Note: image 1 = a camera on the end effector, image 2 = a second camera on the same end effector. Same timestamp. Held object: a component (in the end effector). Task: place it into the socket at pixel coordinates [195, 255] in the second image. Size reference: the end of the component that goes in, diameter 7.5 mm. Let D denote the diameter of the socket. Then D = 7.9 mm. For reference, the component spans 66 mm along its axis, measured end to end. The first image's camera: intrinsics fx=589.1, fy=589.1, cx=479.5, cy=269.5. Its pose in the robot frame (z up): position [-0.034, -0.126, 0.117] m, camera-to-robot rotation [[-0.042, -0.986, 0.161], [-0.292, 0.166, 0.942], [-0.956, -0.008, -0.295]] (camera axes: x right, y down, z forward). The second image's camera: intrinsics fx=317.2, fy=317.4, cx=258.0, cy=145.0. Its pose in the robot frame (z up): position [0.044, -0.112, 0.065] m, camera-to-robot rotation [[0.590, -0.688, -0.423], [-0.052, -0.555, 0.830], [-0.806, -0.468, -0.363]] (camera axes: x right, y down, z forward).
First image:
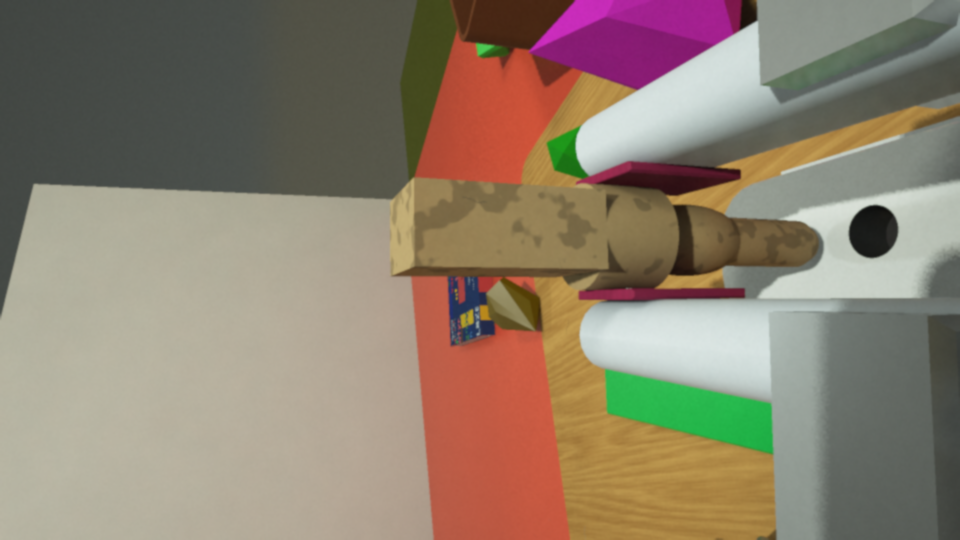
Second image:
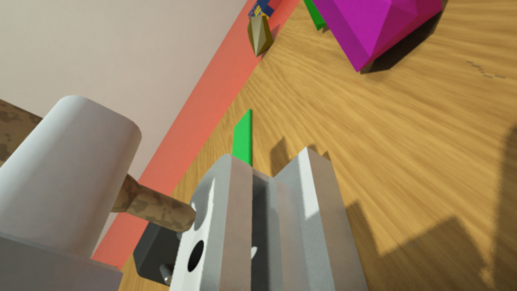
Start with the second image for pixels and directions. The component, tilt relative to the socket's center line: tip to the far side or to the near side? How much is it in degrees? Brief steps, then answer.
If it were straight, the component would be seen about 73° from end-on
It's seen about 72° from end-on
Its tail end leans 73 - 72 = 1° to the near side, so its tip points to the far side
Answer: 1 degree to the far side

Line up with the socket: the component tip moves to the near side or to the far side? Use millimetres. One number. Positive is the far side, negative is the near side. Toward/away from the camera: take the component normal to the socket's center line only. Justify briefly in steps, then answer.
The second image: tip at [190, 221], socket at [195, 255]
The first image: tip at [804, 244], socket at [872, 231]
Let g be the gap along the axis, d the offset away from the second image's camera, and s the offset downward in the second image
s ≈ -7.2 mm
In the second image it looks 4.7 mm out along the axis: 0.94 g + 0.34 d + 0.02 s = 4.7
In the first image it looks 2.4 mm across the axis (down is positive): 0.89 d + 0.46 s = 2.4
Solving: g = 2.8 mm, d = 6.4 mm
Answer: -6.4

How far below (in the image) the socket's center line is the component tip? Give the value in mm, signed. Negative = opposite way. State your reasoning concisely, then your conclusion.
Tip at [190, 221], socket at [195, 255]
Gap along the axis ≈ 2.8 mm
Pushed straight in, it lands at [199, 225]
Its miss has a component of 29.9 px toward the top of the picture
Scale that way ≈ 4.14 px/mm
Offset = 29.9 / 4.14 = 7.2 mm
Answer: -7.2

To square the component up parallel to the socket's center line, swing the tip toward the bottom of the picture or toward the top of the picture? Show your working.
Tip at [190, 221]
30 mm back along its center line: [74, 174]
If it were straight, that would be at [76, 171]
The difference has a component of 4.0 px toward the bottom of the picture
At about 4.6 px/mm, that's 4.0 / 4.6 = 0.9 mm
Its tail end leans asin(0.9 / 30) = 2° that way, so its tip points toward the top of the picture
Answer: Down

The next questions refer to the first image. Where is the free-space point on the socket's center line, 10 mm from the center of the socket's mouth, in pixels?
[819, 229]

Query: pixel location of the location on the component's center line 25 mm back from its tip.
[674, 240]

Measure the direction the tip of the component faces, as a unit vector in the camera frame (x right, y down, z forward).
[0.94, 0.01, 0.33]

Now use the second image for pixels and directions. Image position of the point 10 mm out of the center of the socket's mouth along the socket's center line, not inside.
[157, 240]

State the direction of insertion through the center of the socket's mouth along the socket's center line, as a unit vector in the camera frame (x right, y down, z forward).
[0.81, 0.47, 0.36]

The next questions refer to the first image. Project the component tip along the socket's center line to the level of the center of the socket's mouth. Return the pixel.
[817, 244]

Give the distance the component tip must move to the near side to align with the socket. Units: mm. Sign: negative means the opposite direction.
+9.4

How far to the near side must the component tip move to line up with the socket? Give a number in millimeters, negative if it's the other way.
+9.4
